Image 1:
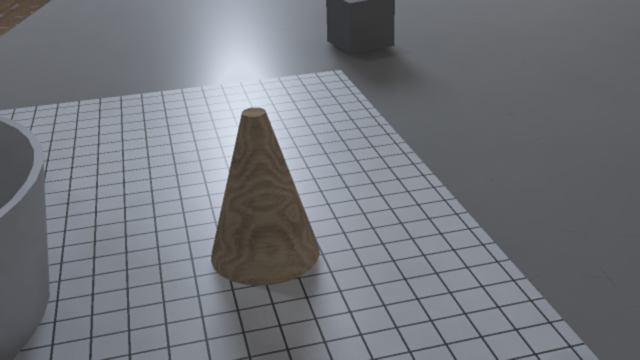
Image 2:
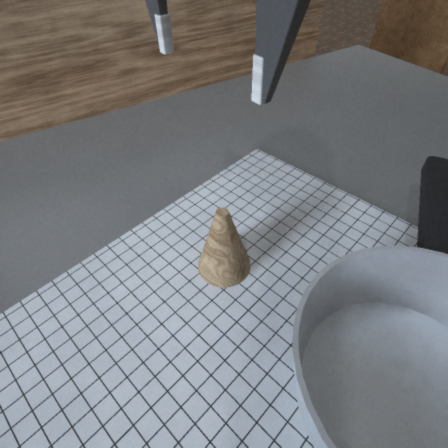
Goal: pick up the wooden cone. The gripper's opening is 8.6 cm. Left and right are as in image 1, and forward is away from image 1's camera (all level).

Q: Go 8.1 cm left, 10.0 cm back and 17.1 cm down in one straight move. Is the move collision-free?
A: No.
